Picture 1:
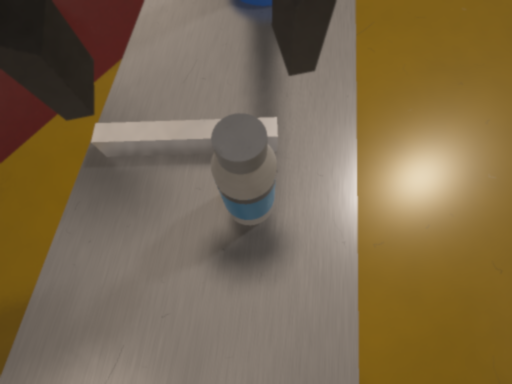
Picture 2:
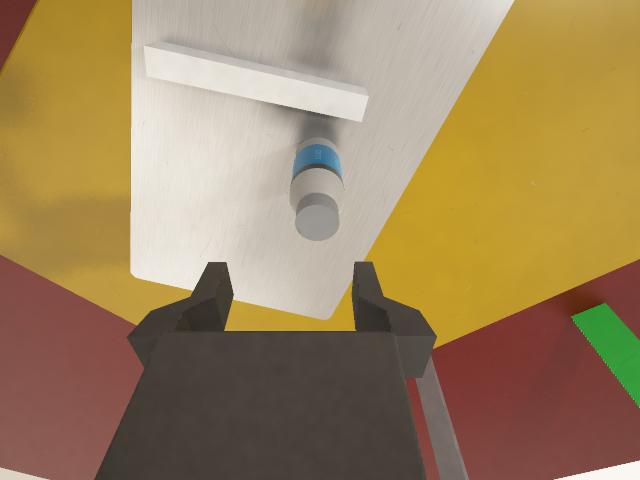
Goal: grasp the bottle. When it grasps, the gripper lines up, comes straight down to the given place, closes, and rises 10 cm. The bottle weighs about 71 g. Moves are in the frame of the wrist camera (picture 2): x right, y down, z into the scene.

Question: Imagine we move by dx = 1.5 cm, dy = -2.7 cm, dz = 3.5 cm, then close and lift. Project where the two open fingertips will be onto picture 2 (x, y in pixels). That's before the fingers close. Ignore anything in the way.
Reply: (269, 229) and (370, 229)

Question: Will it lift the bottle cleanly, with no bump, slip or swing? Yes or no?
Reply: No

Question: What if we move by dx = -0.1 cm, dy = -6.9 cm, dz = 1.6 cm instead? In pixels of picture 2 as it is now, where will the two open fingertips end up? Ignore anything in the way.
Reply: (235, 154) and (347, 154)

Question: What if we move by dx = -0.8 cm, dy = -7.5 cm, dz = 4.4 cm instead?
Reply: (235, 155) and (333, 155)

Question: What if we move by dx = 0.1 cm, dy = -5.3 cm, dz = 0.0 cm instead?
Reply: (233, 175) and (355, 175)

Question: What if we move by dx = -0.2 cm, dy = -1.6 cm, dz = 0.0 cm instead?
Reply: (226, 247) and (349, 247)
